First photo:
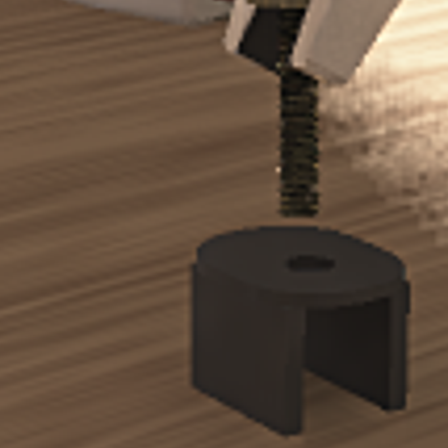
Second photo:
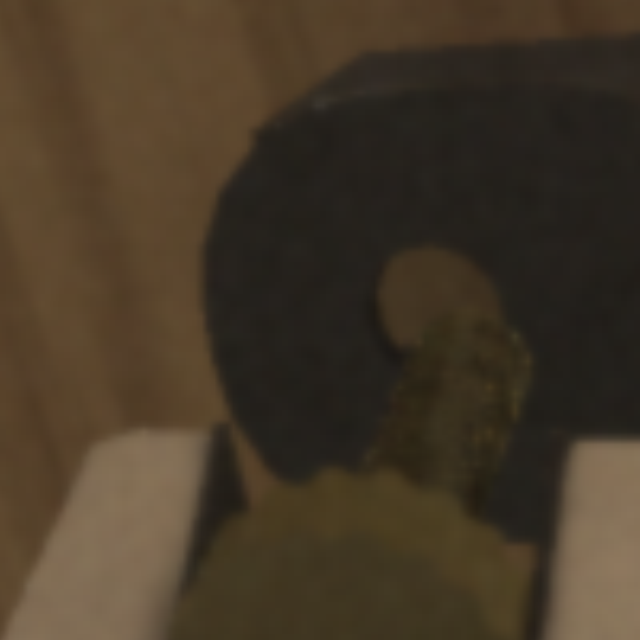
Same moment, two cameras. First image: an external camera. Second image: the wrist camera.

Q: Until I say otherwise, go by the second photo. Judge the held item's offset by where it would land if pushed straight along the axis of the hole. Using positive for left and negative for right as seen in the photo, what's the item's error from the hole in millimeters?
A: -4 mm
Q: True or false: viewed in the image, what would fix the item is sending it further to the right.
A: False
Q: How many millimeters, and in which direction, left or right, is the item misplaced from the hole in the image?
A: 4 mm, right
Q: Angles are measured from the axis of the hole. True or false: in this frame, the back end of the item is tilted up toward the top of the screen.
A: False
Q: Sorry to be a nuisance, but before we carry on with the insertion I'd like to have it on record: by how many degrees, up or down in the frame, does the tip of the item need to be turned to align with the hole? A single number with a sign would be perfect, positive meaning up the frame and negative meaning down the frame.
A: -3°
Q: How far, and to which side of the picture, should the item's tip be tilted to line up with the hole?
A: 8° to the right
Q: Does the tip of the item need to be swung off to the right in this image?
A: Yes.
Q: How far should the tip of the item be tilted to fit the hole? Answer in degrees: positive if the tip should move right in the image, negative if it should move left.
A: +8°
